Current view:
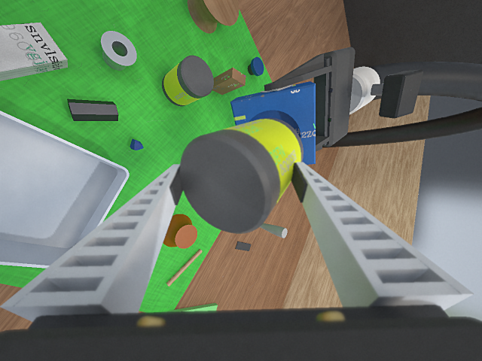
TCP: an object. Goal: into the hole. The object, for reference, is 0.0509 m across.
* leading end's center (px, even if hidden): [269, 152]
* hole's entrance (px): [270, 140]
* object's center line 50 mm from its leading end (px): [237, 175]
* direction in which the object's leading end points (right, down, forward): [0.48, -0.38, 0.79]
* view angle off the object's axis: 25°

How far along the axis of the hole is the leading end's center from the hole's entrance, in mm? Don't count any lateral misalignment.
Hard to tell from this far: about 31 to 49 mm. A closer look would settle it.
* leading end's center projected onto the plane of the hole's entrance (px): [271, 136]

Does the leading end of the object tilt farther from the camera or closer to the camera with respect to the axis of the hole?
farther

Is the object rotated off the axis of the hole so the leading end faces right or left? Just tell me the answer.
right

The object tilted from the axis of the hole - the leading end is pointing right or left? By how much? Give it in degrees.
right, 18°

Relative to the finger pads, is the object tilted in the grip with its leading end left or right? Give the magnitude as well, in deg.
right, 30°

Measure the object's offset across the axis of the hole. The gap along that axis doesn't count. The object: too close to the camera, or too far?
Too close
